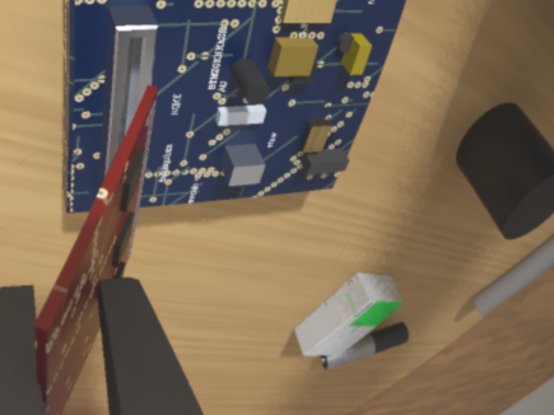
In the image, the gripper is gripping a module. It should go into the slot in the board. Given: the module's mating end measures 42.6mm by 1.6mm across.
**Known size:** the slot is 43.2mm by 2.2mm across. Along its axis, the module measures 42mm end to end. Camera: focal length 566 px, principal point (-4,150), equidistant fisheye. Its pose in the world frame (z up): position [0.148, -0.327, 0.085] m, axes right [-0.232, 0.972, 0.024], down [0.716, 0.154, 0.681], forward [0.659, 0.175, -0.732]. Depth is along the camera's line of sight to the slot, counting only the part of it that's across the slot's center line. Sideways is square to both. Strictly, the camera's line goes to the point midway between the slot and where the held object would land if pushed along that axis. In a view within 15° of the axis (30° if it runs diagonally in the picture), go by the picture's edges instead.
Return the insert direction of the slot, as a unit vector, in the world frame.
[0.00, 0.00, -1.00]

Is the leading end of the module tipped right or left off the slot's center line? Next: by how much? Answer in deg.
27° right

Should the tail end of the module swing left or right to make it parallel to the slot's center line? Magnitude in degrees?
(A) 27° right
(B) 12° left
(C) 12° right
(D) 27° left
A

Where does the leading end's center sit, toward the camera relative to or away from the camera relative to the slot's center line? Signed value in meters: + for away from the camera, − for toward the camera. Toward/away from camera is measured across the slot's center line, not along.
0.0011

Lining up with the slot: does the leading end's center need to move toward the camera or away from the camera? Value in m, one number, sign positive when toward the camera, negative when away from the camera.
0.0011

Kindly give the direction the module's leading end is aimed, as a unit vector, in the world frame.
[-0.16, 0.44, -0.88]

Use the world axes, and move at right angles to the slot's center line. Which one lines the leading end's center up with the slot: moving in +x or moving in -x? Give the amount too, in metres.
0.0009 m -x

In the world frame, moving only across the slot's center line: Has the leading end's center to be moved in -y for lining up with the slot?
Yes
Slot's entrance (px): (126,139)
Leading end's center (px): (139,181)
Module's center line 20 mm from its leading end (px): (101,271)
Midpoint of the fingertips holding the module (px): (65,288)
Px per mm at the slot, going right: 5.4
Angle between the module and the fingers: 28°
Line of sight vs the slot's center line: 44°
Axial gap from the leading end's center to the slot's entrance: 0.0100 m
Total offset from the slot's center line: 0.0011 m
